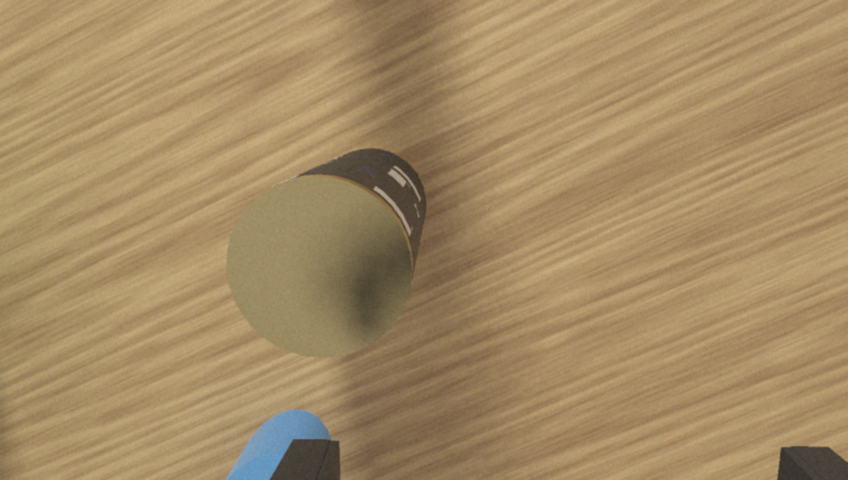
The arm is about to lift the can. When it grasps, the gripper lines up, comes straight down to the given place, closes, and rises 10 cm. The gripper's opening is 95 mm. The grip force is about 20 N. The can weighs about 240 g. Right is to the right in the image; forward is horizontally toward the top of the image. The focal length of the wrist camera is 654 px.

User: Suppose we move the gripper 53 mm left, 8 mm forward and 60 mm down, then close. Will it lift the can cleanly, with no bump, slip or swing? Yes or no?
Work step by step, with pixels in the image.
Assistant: Open fingertips: [203, 336] and [508, 338]
Their height above the table: 121 mm
Way in: clear.
The fingers overlap it by 13 mm from their tips.
They meet a corner or a slope.
That's too steep for friction to hold.
Answer: No

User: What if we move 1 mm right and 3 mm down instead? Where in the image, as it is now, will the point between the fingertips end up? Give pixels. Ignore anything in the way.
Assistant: [558, 460]

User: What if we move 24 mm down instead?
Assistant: [540, 417]

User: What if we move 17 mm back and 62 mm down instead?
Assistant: [522, 410]

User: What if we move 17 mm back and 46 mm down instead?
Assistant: [528, 437]

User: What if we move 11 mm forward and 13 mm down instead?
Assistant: [549, 398]

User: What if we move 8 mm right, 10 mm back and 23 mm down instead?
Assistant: [572, 457]

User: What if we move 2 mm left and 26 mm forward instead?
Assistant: [549, 355]
